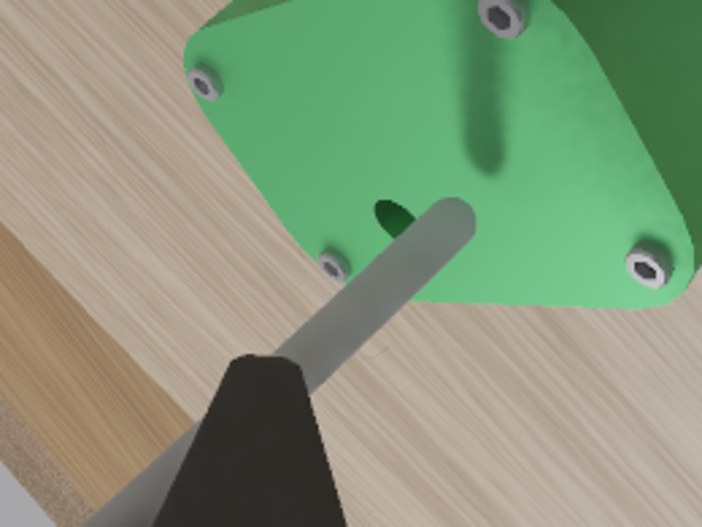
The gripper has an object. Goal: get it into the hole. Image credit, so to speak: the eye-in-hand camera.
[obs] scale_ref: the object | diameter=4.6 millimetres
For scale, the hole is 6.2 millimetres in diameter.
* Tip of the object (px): [467, 207]
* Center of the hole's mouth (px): [399, 223]
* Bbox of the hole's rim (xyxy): [373, 199, 424, 247]
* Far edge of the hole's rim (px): [389, 235]
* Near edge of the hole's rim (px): [409, 211]
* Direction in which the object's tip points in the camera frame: [0.72, -0.60, 0.35]
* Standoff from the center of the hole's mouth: 2 mm
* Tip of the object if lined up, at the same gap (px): [384, 240]
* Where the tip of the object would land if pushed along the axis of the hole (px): [482, 189]
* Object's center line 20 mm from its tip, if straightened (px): [325, 367]
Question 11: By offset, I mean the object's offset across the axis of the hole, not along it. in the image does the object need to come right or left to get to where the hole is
left
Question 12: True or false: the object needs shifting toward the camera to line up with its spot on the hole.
False
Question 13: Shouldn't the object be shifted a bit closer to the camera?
No
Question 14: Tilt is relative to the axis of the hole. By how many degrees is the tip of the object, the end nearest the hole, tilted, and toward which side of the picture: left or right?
4° to the right
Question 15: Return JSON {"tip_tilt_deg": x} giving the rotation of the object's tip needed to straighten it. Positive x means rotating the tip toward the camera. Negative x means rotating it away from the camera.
{"tip_tilt_deg": -3}
